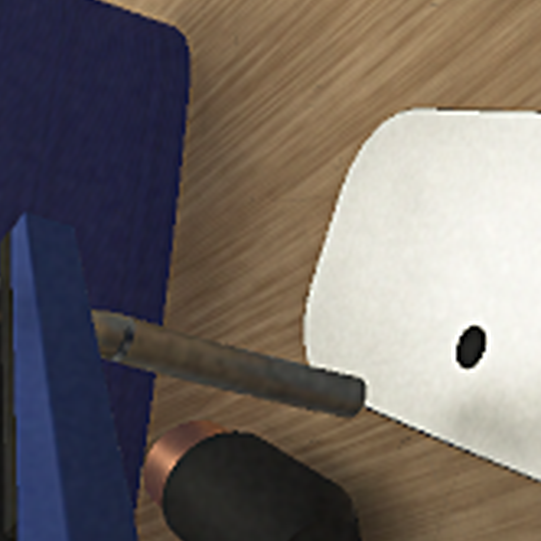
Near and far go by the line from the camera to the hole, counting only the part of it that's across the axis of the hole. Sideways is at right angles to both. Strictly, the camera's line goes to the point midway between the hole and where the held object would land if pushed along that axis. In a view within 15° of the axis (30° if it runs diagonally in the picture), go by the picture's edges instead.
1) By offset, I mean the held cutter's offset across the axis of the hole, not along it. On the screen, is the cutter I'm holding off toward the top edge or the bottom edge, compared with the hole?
bottom
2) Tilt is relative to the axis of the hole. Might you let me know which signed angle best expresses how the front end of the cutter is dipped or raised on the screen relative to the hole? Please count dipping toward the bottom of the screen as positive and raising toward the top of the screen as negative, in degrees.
+2°
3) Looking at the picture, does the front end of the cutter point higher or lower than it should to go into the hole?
lower
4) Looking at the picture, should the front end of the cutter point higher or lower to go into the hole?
higher
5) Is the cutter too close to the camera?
No.
